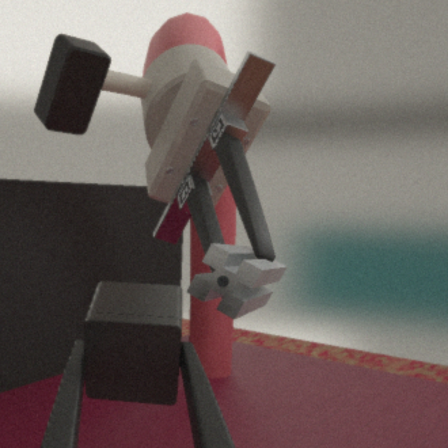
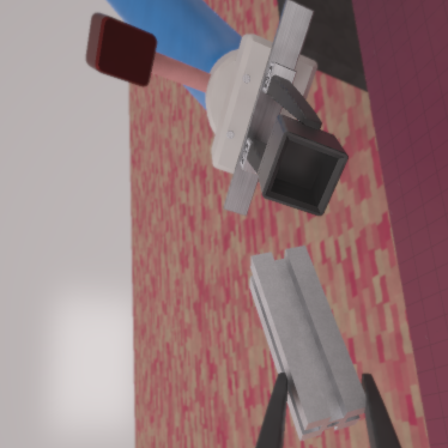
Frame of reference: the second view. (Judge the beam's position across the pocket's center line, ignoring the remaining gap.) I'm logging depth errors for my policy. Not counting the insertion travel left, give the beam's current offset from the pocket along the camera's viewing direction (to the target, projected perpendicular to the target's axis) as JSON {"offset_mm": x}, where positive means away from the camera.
{"offset_mm": 20}
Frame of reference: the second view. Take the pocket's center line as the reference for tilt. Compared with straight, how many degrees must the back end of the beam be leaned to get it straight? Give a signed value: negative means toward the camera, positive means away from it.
-28°
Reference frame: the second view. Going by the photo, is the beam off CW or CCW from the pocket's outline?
It's off 21° CCW.
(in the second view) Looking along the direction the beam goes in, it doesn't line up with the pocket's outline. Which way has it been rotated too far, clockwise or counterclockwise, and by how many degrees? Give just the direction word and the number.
counterclockwise 21
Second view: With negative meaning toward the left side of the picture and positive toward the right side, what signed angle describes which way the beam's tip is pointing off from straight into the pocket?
-5°
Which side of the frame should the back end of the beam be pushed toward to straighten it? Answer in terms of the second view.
Left
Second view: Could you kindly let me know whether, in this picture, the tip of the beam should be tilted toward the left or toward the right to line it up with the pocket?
The tip should be tilted toward the right.
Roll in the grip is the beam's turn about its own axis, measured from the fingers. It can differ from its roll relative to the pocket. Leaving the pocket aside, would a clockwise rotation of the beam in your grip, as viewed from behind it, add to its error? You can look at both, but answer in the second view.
Yes
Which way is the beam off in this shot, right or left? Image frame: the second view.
It's off to the left.
